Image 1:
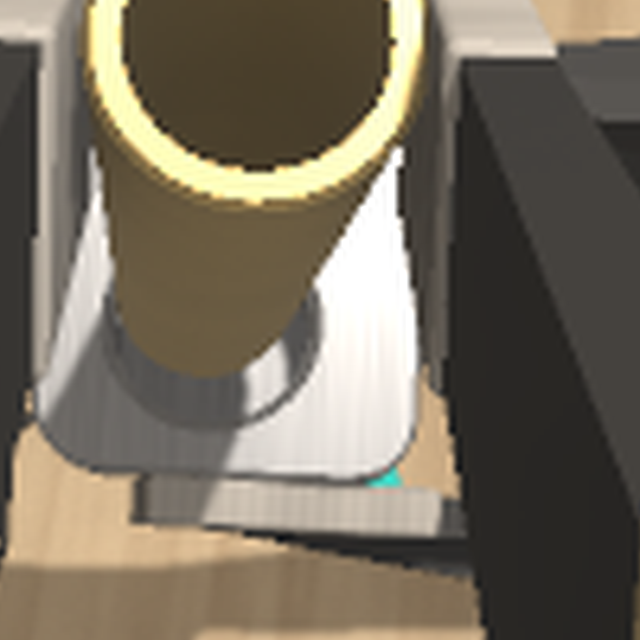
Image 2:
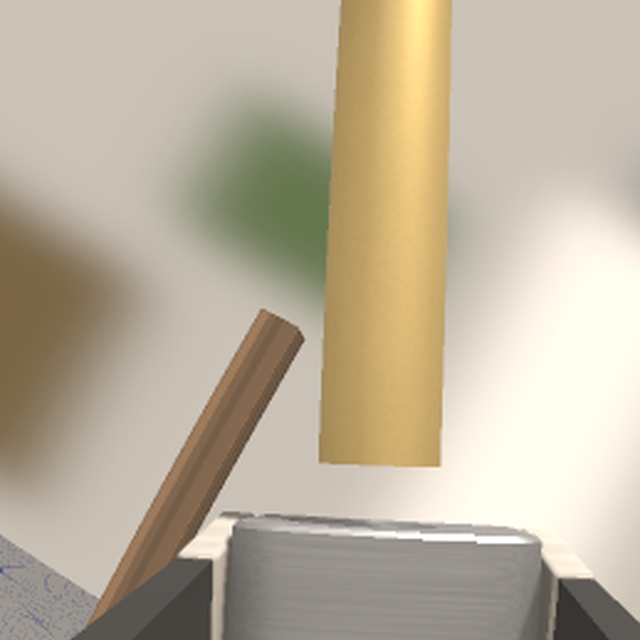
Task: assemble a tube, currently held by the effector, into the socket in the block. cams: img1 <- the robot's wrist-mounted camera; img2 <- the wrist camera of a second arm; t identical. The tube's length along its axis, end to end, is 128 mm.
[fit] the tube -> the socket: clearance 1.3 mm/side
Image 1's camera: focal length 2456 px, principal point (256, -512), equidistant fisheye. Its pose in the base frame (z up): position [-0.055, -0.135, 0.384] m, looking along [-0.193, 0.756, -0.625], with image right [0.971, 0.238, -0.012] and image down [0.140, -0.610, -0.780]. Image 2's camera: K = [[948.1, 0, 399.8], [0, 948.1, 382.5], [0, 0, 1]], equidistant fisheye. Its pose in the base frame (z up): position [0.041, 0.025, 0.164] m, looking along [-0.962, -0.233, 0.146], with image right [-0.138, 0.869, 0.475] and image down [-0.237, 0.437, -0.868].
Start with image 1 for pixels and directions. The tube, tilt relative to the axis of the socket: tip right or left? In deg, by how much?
left, 1.8°

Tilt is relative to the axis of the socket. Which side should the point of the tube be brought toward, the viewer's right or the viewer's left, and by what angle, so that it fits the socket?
The viewer's right, 1.8°

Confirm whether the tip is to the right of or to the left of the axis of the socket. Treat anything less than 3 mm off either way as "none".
none

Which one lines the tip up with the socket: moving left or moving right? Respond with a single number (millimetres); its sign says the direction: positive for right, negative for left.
1

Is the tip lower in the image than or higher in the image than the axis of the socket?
higher

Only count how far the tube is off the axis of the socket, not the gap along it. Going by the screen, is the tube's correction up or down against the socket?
The correction is down on the screen.

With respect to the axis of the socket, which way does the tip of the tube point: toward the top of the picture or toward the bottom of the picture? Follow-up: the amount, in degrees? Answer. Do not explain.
up, 1.2°
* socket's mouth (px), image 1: (211, 323)
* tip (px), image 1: (205, 289)
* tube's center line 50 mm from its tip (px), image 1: (218, 228)
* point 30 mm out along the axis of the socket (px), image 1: (209, 288)
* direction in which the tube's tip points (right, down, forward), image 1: [-0.04, 0.41, 0.91]
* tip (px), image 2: (379, 465)
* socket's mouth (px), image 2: (359, 523)
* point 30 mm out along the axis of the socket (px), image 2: (370, 320)
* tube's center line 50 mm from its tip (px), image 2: (391, 137)
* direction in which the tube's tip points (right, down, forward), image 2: [-0.03, 1.00, -0.08]
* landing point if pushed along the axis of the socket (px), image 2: (376, 523)
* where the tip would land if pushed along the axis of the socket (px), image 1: (206, 299)

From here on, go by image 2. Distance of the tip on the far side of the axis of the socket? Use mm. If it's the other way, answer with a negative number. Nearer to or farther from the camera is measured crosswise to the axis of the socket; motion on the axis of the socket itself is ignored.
1

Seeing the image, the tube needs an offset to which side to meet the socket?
The left

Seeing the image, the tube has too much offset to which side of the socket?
The right

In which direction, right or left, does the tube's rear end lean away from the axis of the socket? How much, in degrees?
left, 1.1°
